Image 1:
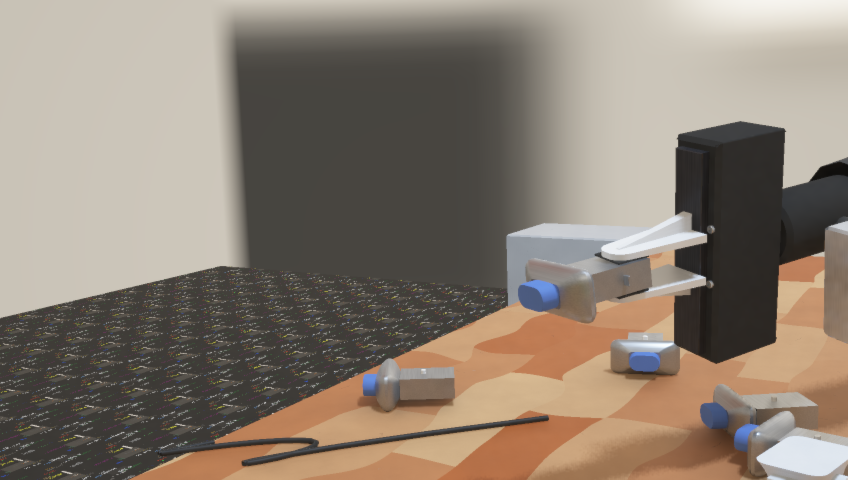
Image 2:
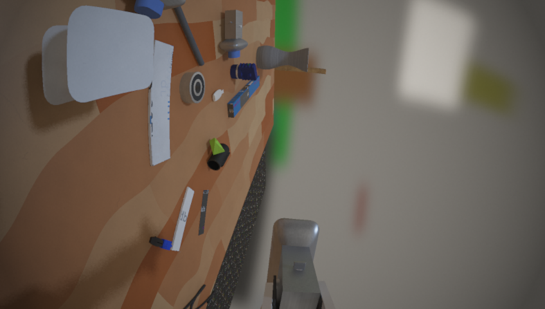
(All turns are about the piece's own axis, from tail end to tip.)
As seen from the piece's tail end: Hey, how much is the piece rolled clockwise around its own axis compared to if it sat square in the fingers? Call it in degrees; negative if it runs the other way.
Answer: 7

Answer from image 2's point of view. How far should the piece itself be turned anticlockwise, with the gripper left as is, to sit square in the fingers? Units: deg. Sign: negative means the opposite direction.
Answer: 7

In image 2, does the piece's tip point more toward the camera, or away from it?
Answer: Away

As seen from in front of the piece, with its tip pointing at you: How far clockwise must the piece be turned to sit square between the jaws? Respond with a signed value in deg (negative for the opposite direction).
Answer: 7
